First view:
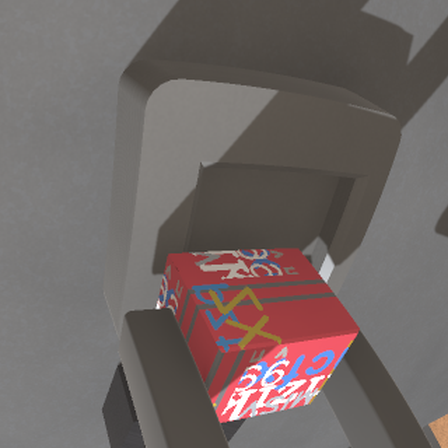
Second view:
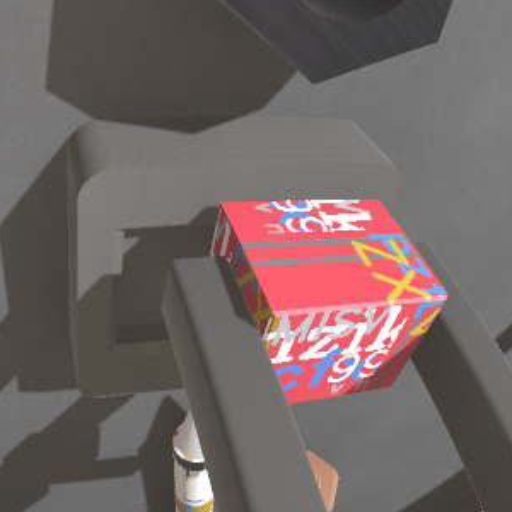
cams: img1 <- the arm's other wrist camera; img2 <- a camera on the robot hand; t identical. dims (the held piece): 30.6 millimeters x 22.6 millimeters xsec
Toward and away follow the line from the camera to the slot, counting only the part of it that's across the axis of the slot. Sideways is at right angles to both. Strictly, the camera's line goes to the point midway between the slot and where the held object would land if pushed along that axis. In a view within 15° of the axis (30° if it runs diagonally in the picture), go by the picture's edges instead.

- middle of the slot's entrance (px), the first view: (274, 241)
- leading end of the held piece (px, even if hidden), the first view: (223, 291)
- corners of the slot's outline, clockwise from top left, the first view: (208, 172), (361, 183), (317, 291), (179, 301)
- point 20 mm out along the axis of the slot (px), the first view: (324, 306)
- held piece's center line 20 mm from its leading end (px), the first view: (264, 364)
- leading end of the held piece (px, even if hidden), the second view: (288, 250)
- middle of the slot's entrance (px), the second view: (220, 292)
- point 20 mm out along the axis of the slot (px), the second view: (253, 378)
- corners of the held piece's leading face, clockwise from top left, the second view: (221, 203), (374, 200), (338, 288), (201, 299)
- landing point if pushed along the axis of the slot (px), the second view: (284, 243)
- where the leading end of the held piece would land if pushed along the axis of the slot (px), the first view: (219, 285)
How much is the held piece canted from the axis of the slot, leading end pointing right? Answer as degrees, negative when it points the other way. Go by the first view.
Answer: 0
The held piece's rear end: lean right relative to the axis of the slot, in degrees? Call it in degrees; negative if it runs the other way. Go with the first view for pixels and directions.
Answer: 0
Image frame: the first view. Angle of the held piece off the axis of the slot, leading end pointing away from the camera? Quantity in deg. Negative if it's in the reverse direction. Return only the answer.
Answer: -2
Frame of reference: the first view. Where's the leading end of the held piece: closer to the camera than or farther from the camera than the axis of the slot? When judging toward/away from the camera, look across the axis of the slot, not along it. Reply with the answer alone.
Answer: farther
